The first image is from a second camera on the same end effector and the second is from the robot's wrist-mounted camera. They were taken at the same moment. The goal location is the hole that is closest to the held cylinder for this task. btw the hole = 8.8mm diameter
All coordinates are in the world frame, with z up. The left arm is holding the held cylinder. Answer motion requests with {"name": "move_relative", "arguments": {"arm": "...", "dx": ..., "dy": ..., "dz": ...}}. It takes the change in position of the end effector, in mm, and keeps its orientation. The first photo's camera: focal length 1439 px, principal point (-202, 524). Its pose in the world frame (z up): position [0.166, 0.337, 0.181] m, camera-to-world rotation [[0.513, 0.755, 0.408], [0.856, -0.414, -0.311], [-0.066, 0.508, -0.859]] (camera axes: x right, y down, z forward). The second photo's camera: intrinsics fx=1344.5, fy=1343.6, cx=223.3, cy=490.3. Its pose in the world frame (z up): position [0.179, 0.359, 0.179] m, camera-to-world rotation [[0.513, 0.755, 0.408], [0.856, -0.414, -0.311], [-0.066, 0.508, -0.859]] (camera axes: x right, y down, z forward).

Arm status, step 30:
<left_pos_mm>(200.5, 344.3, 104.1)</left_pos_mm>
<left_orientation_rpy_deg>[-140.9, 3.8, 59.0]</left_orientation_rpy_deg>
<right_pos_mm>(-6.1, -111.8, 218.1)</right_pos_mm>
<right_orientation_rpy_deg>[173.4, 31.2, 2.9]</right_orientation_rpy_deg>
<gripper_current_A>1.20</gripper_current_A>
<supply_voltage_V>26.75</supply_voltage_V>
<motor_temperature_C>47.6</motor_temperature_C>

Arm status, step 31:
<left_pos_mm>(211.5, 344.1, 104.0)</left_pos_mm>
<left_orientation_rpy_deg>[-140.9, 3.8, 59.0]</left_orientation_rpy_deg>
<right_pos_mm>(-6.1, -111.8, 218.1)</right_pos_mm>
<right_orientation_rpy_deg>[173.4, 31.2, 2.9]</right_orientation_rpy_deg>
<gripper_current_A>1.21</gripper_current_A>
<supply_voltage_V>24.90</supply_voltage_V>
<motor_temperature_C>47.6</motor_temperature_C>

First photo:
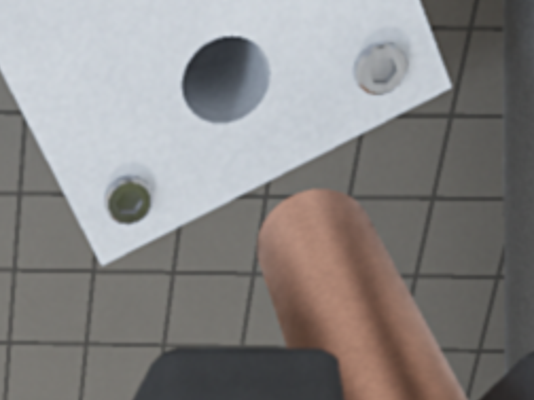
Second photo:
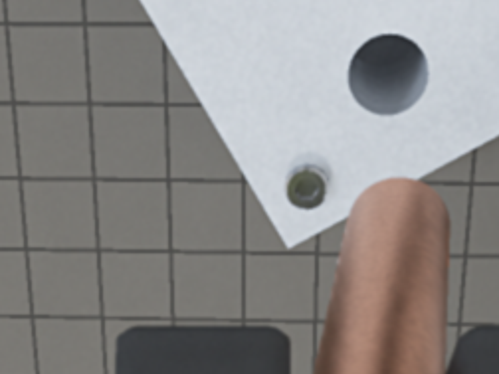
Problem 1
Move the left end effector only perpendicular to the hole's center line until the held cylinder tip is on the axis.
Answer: {"name": "move_relative", "arguments": {"arm": "left", "dx": -1.8, "dy": 1.8, "dz": 0.0}}
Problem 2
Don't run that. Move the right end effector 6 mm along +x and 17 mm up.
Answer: {"name": "move_relative", "arguments": {"arm": "right", "dx": 6.0, "dy": 0.0, "dz": 17.0}}
